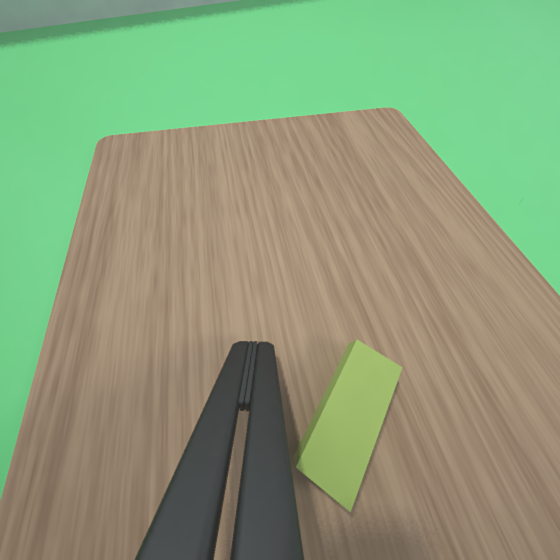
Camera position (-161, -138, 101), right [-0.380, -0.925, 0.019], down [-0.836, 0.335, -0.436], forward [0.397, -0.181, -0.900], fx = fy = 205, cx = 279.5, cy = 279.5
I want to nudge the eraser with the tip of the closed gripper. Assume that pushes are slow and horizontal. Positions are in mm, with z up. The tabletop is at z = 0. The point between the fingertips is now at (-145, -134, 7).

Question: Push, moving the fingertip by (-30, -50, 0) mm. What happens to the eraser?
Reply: It slides, and turns clockwise by about 45° (seen from above).

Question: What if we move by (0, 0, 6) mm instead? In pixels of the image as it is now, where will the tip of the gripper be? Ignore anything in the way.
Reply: (252, 342)
